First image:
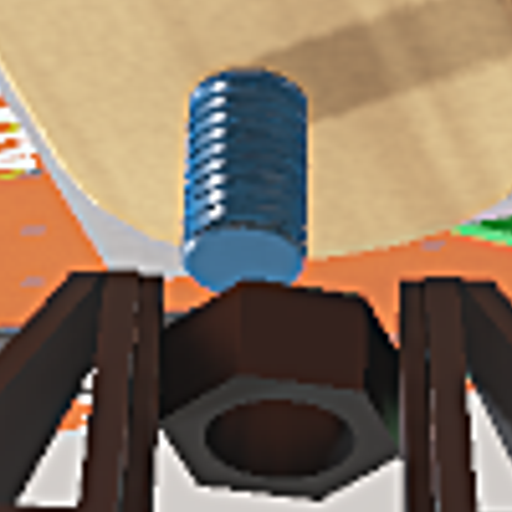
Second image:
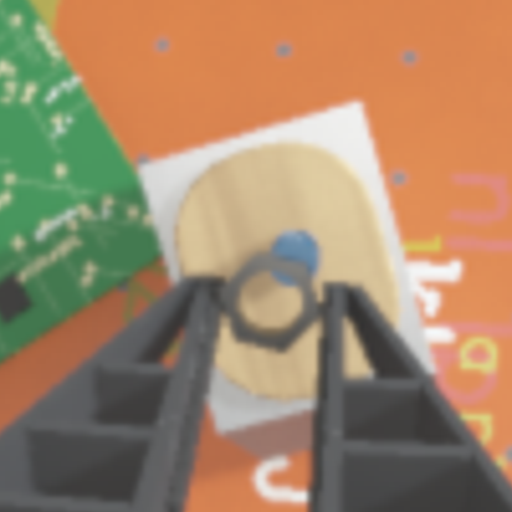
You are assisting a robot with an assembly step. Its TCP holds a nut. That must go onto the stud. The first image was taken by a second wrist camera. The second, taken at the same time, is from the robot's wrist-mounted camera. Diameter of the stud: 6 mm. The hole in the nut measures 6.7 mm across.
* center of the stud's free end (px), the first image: [243, 263]
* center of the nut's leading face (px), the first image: [283, 339]
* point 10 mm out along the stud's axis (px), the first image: [238, 449]
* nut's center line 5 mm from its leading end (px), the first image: [279, 437]
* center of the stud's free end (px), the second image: [293, 262]
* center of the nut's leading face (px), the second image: [271, 298]
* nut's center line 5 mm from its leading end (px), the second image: [270, 303]
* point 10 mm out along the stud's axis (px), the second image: [289, 273]
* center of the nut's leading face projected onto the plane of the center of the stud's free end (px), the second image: [274, 289]
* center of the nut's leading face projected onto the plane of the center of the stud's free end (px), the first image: [285, 222]
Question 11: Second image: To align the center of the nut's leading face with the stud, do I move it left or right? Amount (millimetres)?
right, 2 mm
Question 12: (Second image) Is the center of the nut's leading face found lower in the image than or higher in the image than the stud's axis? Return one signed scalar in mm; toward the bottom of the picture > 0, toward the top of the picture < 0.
3
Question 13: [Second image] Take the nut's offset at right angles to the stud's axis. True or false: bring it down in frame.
False
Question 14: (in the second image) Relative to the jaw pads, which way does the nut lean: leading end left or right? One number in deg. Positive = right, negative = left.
-1
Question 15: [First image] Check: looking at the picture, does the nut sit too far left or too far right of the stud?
Too far right
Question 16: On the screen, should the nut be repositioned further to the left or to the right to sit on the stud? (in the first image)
It should be repositioned further to the left.
